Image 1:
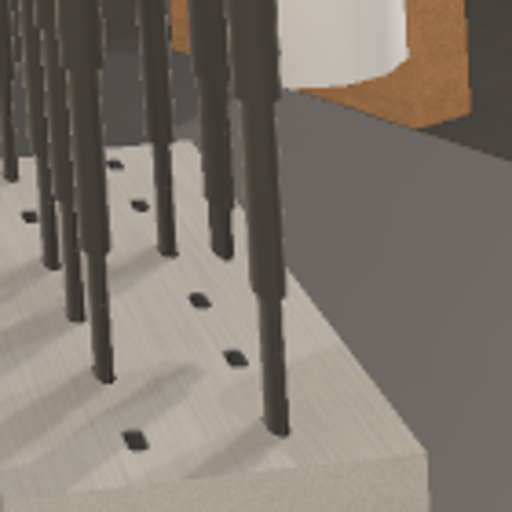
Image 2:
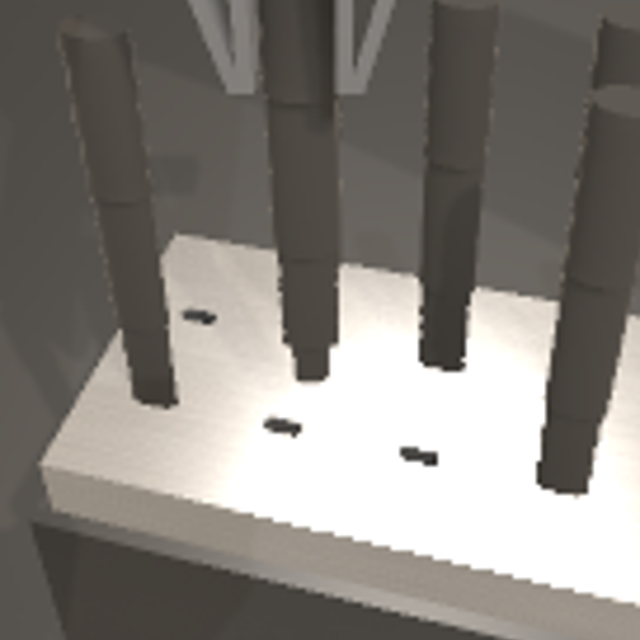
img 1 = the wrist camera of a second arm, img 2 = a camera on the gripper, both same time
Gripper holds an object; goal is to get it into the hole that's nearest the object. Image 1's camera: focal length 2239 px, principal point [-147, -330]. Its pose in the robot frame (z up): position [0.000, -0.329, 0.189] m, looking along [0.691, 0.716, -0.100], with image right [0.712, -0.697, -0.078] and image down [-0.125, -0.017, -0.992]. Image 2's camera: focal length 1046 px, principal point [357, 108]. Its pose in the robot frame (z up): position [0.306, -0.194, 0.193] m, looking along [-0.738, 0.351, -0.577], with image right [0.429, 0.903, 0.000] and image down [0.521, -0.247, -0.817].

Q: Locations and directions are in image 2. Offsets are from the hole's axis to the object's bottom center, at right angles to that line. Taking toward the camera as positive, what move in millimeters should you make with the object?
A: -1.7 mm
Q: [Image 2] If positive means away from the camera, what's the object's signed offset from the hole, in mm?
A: -1.7 mm
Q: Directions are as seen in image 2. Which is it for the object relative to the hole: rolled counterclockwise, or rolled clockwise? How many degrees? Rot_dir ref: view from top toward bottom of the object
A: Hard to tell from this view: somewhere between 7 degrees counterclockwise and 40 degrees counterclockwise. I'd look again from closer, or from another side.
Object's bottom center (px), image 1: [222, 256]
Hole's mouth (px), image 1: [235, 358]
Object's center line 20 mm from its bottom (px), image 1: [212, 102]
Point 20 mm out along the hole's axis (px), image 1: [225, 203]
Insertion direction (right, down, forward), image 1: [0.08, 0.99, 0.10]
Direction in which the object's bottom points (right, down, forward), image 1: [0.08, 0.99, 0.10]
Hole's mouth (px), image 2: [283, 426]
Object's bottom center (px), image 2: [311, 379]
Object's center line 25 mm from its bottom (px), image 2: [306, 239]
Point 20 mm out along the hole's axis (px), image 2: [277, 327]
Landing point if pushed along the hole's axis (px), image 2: [313, 434]
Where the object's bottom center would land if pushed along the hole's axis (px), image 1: [228, 344]
